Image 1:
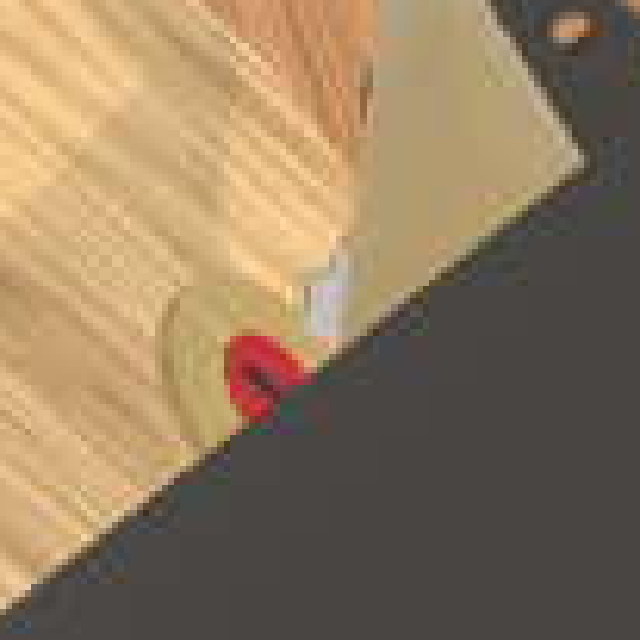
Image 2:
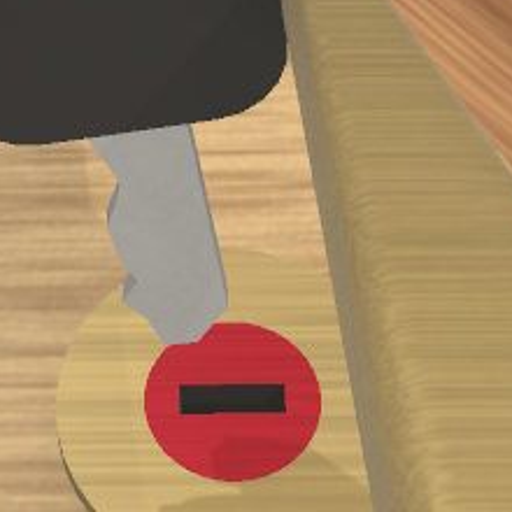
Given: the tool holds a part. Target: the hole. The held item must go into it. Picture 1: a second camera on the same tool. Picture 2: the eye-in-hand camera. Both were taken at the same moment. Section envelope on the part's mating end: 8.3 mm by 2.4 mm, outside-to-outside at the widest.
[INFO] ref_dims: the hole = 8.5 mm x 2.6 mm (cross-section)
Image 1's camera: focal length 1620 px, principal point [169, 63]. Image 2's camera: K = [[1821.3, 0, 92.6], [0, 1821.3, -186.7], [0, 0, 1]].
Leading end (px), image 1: [309, 327]
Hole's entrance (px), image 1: [272, 392]
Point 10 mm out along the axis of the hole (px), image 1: [339, 348]
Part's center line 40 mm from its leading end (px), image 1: [566, 33]
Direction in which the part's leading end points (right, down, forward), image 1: [-0.58, 0.75, 0.31]
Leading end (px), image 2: [181, 332]
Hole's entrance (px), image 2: [232, 399]
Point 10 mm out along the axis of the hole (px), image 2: [229, 329]
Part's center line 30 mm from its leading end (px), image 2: [104, 12]
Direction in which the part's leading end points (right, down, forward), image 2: [0.20, 0.88, 0.43]
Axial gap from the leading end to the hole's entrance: 9.2 mm
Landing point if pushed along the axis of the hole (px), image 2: [185, 396]
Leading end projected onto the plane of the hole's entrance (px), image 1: [248, 368]
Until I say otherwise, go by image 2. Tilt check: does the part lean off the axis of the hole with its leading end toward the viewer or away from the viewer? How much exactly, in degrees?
Toward, 15 degrees
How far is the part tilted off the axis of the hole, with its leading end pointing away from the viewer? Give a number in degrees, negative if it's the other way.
-15
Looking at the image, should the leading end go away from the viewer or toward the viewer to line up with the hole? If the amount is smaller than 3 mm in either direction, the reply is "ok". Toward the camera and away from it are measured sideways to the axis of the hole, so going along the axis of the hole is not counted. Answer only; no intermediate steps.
ok
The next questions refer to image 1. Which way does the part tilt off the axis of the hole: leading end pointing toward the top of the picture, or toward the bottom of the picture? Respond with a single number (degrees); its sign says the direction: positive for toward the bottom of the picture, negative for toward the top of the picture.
14
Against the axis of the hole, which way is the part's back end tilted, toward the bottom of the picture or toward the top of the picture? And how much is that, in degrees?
Up, 14 degrees
